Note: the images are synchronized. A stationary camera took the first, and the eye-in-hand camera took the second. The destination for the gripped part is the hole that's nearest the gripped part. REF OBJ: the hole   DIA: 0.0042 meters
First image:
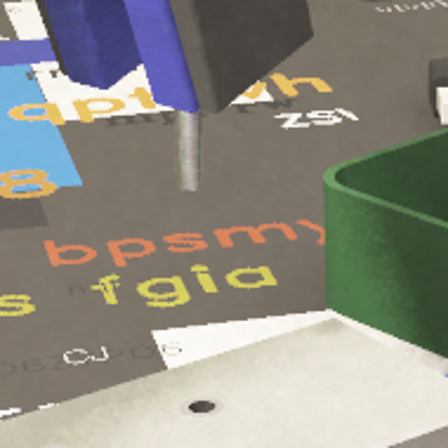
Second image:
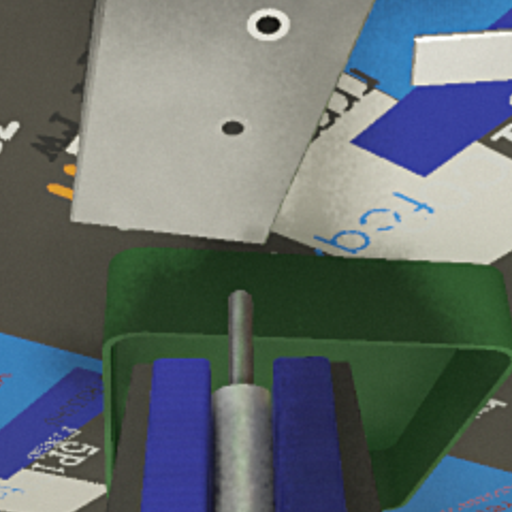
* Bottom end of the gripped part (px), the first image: (190, 188)
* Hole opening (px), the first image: (202, 407)
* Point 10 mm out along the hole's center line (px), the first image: (199, 348)
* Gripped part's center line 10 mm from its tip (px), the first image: (188, 124)
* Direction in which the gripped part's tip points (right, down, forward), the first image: [0.01, 0.95, 0.32]
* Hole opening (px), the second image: (232, 128)
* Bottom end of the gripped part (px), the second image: (240, 295)
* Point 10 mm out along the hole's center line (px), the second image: (233, 170)
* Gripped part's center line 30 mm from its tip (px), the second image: (242, 471)
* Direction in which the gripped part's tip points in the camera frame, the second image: [-0.02, -0.85, 0.52]
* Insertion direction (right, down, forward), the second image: [-0.02, -0.84, 0.54]
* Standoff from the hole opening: 36 mm
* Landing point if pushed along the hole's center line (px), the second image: (237, 129)
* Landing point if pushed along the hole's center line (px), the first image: (199, 404)

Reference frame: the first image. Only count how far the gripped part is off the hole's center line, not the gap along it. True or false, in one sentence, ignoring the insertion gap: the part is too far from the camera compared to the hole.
True, it is too far from the camera.

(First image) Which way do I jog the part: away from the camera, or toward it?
toward

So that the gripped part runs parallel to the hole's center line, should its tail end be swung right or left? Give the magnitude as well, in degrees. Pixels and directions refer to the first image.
Left, 0.9°
